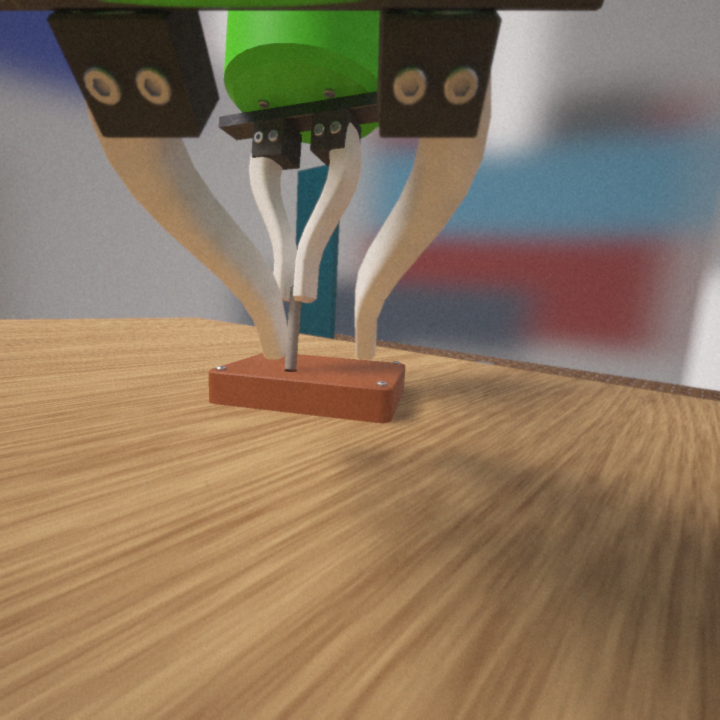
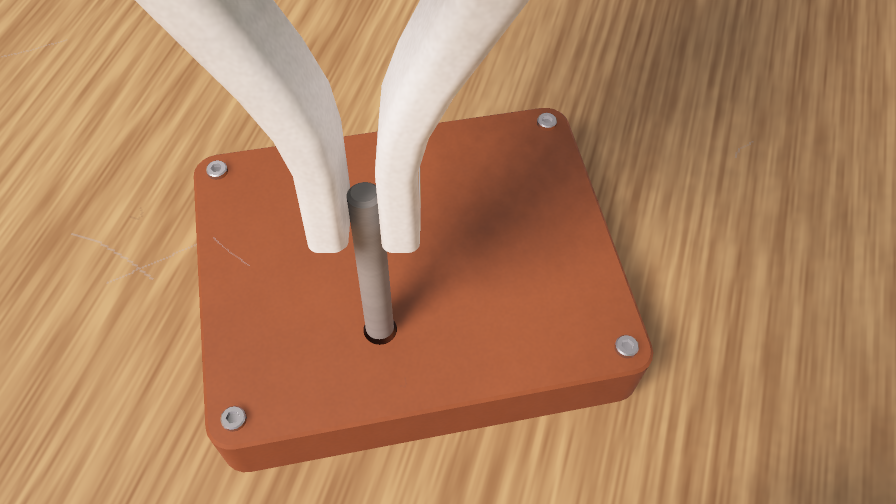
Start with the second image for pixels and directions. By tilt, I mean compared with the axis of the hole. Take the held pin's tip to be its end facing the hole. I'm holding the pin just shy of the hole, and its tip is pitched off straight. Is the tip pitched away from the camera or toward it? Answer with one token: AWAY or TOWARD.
TOWARD
